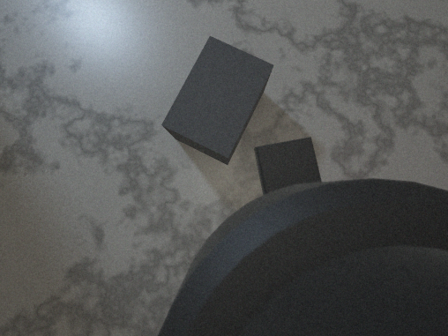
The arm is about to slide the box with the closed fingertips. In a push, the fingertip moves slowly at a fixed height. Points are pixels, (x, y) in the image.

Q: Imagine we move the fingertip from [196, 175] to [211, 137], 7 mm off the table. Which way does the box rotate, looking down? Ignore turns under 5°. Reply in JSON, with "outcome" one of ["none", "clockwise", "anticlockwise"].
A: {"outcome": "none"}
